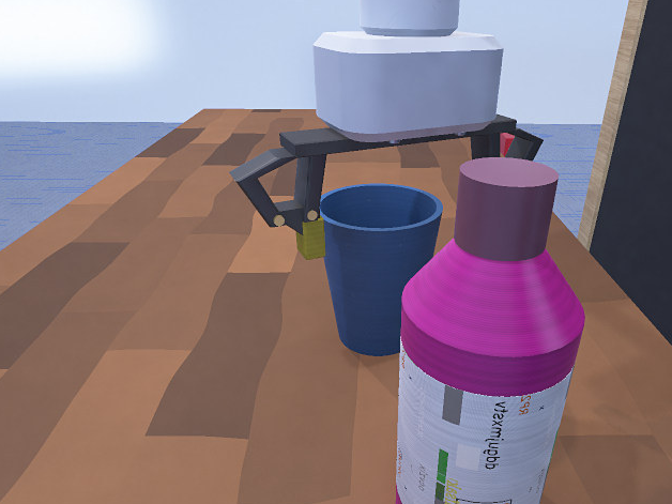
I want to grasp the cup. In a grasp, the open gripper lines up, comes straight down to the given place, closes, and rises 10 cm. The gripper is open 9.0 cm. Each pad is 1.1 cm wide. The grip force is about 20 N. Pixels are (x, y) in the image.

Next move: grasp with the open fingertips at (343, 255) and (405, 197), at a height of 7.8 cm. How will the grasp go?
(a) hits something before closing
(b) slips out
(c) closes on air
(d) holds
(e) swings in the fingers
d
